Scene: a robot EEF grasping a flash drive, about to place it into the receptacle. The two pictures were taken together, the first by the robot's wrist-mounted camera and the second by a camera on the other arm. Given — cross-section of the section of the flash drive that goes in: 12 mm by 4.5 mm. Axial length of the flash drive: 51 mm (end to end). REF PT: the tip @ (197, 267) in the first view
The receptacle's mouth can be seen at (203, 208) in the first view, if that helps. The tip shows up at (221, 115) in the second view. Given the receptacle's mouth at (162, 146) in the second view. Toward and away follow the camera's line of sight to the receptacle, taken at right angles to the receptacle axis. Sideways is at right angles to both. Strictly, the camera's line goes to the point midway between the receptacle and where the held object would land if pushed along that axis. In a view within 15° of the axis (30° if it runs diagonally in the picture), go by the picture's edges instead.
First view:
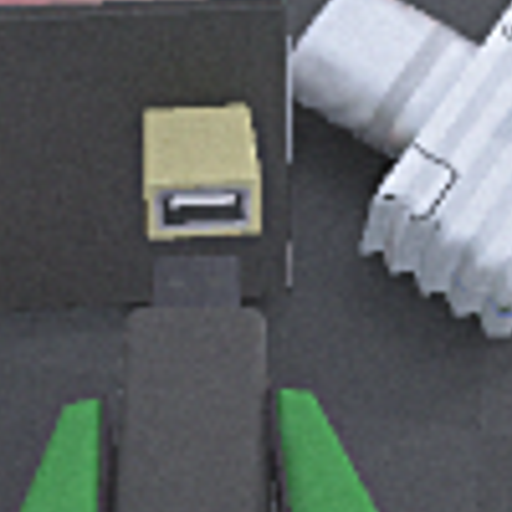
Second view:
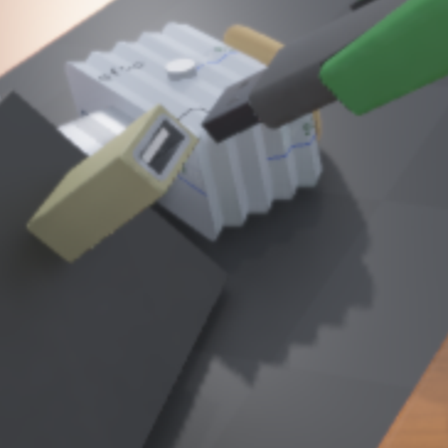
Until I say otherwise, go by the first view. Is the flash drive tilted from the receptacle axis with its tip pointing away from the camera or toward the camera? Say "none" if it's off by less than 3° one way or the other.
Toward
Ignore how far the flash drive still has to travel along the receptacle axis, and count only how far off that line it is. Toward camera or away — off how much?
1.4 mm away from the camera.
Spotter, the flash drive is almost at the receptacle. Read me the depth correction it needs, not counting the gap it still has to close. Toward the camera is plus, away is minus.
+1.4 mm
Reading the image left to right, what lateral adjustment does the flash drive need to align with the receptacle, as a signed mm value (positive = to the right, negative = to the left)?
+1.5 mm
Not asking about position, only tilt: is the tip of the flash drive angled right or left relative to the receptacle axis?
Right
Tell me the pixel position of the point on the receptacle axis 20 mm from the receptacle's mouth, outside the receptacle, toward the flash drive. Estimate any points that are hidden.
(209, 280)
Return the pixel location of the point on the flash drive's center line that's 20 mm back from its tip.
(194, 369)
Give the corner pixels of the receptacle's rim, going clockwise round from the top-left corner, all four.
(161, 196), (243, 192), (244, 220), (162, 225)
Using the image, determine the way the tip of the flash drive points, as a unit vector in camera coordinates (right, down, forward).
[0.02, -0.52, 0.85]
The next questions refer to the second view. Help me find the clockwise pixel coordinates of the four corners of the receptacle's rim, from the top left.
(165, 118), (186, 137), (159, 176), (137, 156)
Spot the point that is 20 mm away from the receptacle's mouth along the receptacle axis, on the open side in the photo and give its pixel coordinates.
(240, 87)
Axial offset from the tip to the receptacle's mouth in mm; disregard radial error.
14.2 mm
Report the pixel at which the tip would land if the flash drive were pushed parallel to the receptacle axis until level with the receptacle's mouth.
(165, 156)
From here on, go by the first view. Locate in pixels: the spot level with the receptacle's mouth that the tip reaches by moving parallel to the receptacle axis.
(193, 217)
